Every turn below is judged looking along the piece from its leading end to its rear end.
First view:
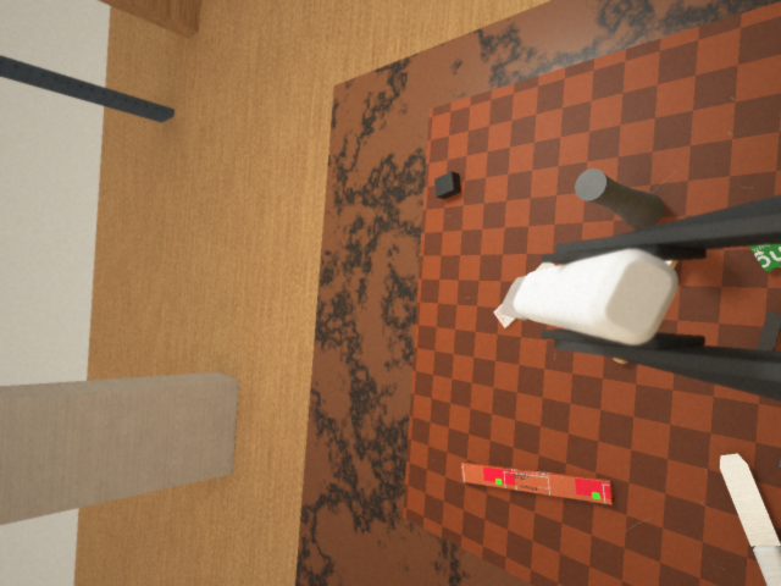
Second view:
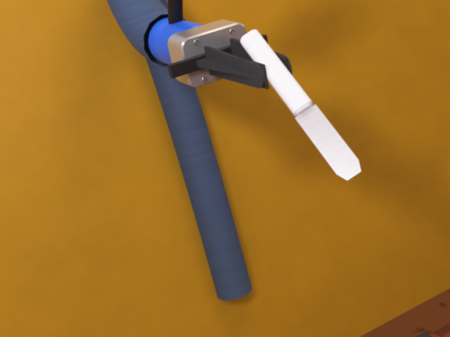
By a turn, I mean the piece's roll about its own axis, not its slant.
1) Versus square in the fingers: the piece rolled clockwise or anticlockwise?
anticlockwise
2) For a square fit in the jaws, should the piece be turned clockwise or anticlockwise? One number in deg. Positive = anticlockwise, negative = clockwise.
-26
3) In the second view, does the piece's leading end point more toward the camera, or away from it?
toward
